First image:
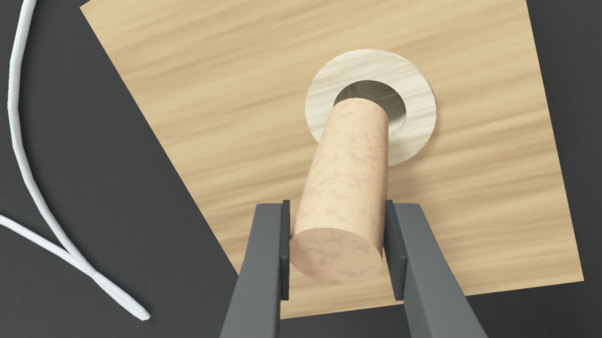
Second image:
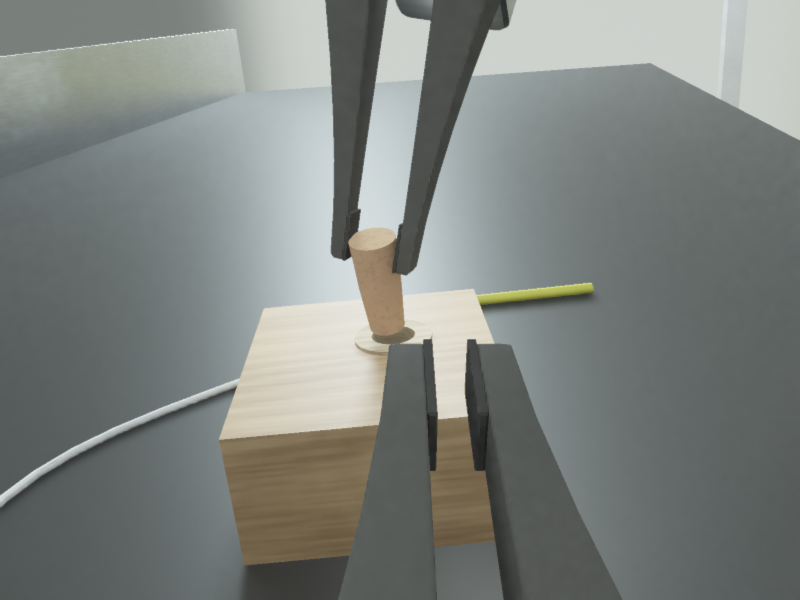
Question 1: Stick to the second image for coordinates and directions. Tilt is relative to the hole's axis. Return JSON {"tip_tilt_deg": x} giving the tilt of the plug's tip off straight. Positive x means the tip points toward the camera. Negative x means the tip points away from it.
{"tip_tilt_deg": -10}
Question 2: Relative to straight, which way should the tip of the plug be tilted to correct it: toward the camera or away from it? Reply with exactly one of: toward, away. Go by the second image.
toward
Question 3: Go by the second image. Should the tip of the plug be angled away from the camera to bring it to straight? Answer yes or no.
no
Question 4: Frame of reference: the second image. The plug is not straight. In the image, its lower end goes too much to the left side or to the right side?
right
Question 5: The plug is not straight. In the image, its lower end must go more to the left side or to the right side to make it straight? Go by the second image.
left
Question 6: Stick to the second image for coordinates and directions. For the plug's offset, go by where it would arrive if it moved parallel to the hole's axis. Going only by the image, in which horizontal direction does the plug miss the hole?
Leftward
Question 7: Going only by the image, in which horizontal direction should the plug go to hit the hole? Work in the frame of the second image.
Rightward
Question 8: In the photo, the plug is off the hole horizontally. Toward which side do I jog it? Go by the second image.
The right side
